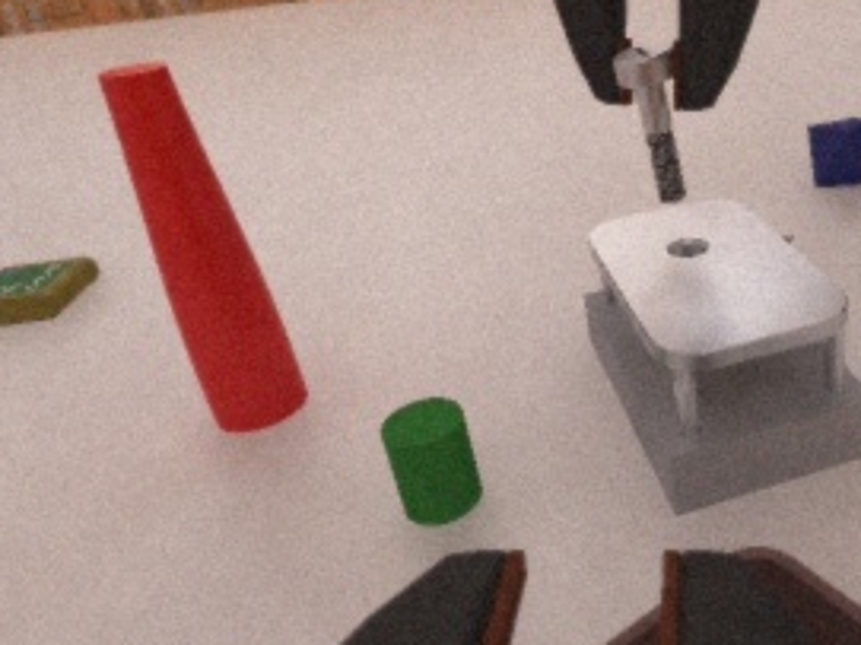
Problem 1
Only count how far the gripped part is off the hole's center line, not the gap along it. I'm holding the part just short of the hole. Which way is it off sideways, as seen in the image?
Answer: Left.

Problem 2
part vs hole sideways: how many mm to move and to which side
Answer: 2.9 mm, right

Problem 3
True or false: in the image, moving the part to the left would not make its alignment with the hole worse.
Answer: False

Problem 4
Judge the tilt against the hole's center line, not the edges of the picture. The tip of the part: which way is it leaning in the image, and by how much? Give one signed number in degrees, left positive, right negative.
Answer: -5.8°

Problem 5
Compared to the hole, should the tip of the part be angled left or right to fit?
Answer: Left.

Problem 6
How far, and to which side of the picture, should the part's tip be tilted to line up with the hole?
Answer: 5.8° to the left

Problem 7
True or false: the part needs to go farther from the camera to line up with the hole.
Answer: False
